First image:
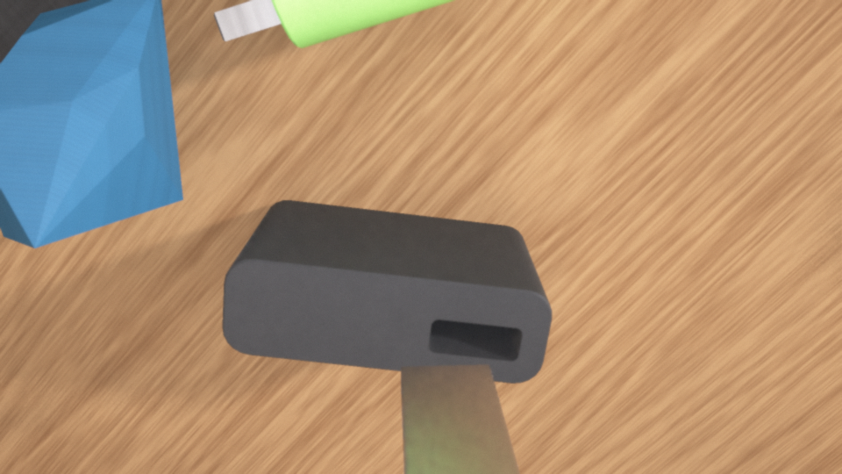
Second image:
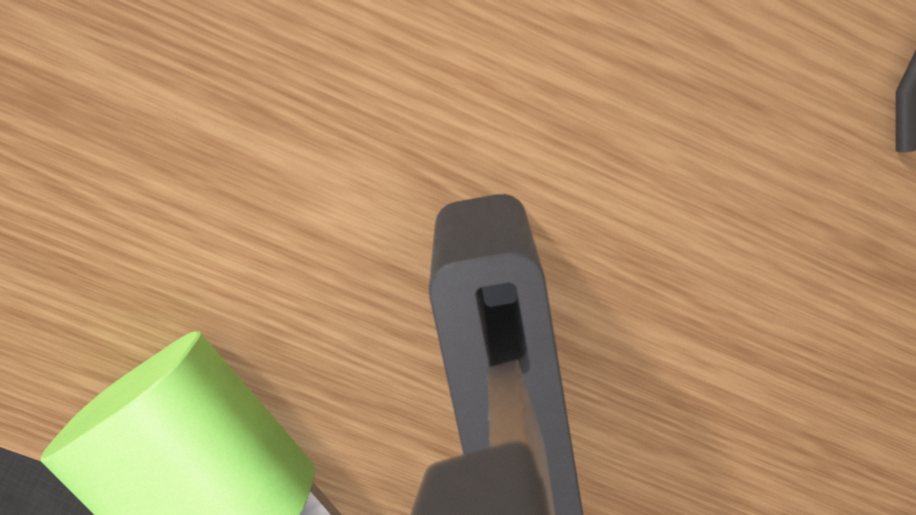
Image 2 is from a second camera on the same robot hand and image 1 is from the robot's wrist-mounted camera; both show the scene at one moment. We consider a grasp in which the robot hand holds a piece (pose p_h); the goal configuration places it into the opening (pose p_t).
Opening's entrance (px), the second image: (503,331)
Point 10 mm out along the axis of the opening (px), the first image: (479,365)
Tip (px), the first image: (445,377)
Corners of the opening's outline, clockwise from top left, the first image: (432,318), (523,328), (517,362), (427,352)
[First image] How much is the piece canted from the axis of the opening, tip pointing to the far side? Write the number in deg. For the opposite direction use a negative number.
0
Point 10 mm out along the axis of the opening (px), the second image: (506,355)
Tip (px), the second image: (516,405)
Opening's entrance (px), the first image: (475,340)
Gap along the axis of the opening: 15.6 mm
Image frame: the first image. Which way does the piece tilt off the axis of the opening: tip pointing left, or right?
Left
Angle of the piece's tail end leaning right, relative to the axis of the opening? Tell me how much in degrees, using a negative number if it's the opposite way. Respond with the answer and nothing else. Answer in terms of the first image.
3
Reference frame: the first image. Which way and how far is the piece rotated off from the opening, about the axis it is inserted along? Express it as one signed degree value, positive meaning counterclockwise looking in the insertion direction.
+7°
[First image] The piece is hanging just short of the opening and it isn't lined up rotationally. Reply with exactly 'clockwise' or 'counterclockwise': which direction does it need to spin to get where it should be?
clockwise
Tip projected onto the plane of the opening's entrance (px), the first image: (442,338)
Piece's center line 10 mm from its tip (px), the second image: (519,435)
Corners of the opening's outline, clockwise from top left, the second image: (473,288), (515,281), (531,372), (491,379)
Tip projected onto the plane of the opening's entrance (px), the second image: (510,363)
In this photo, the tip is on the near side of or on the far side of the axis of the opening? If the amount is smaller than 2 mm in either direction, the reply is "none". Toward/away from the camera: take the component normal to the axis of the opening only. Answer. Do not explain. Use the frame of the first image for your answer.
none
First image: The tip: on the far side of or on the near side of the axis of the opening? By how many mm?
Near side, 1.3 mm
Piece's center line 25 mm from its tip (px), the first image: (458,460)
